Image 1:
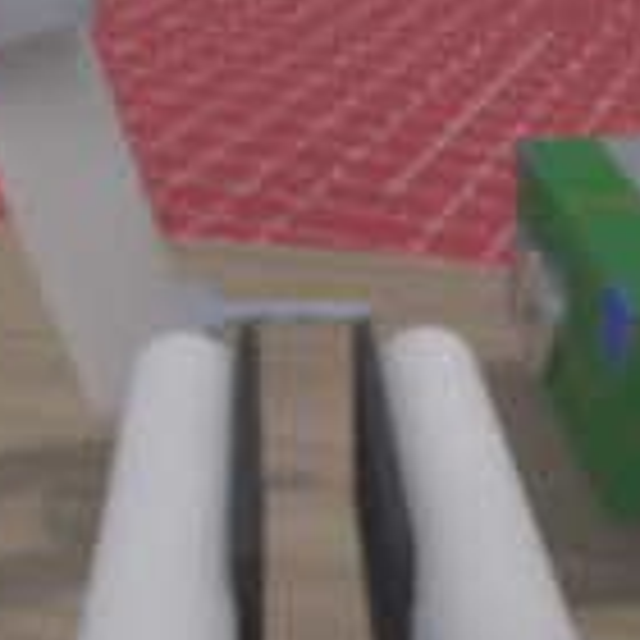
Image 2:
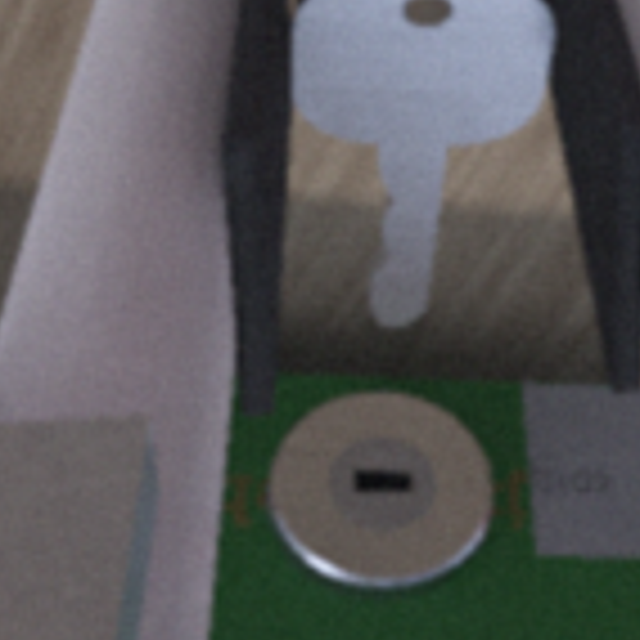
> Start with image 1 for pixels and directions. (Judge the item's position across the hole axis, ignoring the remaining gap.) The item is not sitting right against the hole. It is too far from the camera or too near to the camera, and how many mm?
Too near to the camera, by 3.9 mm.

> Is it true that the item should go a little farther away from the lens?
Yes

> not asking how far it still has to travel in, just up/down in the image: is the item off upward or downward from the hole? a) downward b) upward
b

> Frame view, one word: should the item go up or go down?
down

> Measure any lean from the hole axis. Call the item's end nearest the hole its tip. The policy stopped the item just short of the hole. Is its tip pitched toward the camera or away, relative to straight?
Its tip is pitched away from the camera.

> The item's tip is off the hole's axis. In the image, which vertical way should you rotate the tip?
Up
